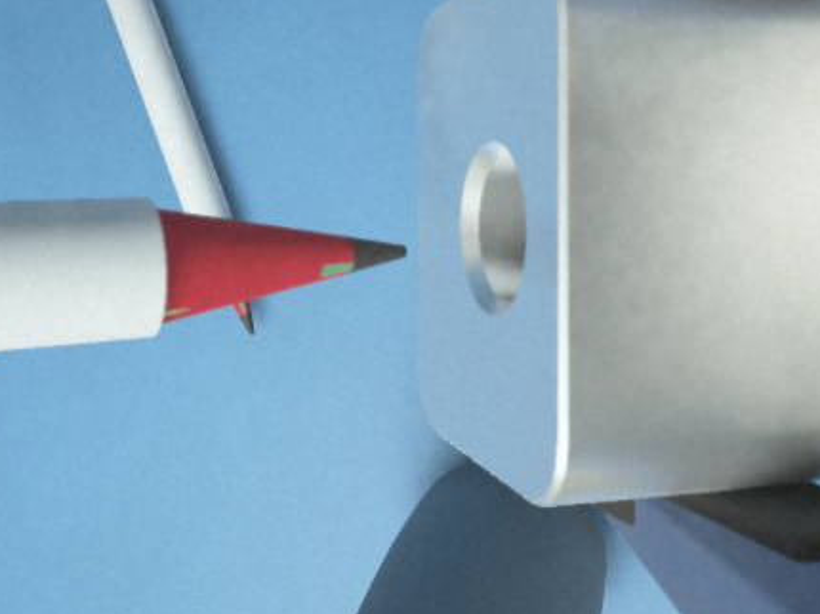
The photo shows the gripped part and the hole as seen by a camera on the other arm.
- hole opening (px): [490, 228]
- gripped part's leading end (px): [404, 251]
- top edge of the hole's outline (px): [489, 156]
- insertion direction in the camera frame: [0.96, 0.00, 0.27]
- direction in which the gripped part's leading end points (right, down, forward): [0.89, -0.03, 0.45]
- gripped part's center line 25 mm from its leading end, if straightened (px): [99, 256]
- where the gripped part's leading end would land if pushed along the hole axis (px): [473, 250]
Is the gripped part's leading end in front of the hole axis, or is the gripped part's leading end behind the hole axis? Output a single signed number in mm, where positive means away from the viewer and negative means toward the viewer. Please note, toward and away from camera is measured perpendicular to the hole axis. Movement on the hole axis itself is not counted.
4.1
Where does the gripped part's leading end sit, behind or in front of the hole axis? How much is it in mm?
behind, 4.1 mm
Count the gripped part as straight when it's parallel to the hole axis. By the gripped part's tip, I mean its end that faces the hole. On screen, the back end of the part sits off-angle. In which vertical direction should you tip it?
Up
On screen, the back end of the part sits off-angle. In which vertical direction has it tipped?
Down
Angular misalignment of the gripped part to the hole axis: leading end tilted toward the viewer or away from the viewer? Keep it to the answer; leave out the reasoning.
away
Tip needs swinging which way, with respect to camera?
Toward the camera.
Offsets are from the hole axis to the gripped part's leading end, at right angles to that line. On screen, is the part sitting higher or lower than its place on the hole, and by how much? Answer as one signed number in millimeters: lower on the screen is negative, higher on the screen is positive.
-1.8 mm
